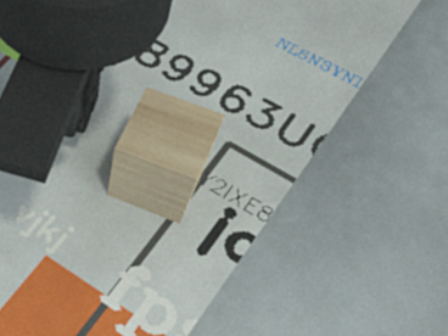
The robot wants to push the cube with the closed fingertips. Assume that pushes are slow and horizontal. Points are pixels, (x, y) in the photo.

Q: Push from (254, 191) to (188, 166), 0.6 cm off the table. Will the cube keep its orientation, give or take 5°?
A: No
